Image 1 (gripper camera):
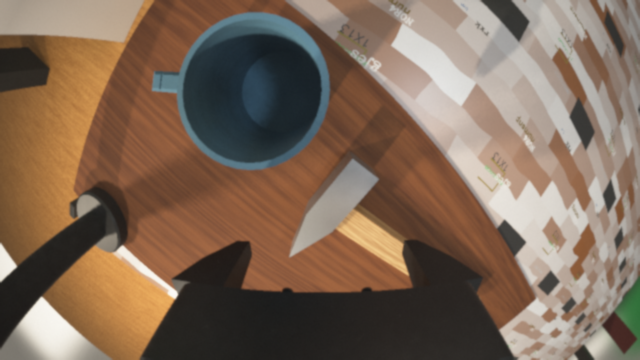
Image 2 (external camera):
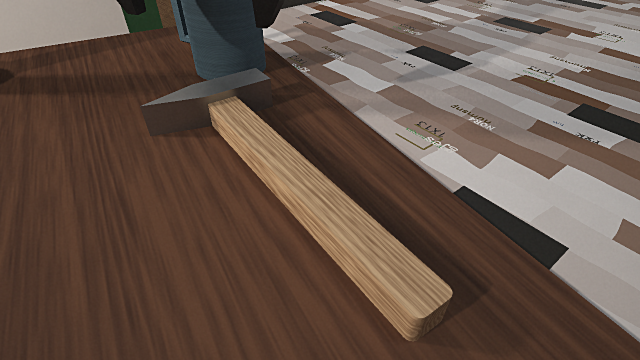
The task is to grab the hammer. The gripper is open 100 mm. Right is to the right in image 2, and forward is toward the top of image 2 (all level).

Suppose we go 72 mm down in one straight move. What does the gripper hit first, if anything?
Nothing
